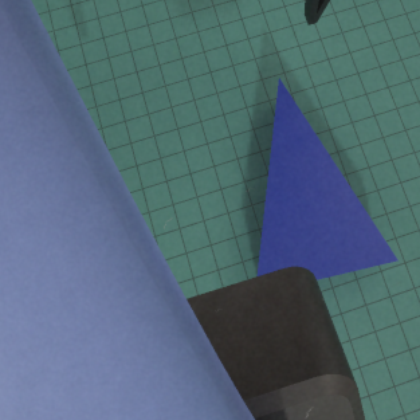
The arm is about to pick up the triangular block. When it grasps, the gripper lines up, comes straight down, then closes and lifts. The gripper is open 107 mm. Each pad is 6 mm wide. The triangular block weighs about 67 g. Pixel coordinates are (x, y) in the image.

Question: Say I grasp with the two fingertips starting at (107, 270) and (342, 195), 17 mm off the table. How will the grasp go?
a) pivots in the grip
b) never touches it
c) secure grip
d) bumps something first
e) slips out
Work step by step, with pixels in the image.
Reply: Way in: a finger hits the triangular block at (355, 196).
Answer: d
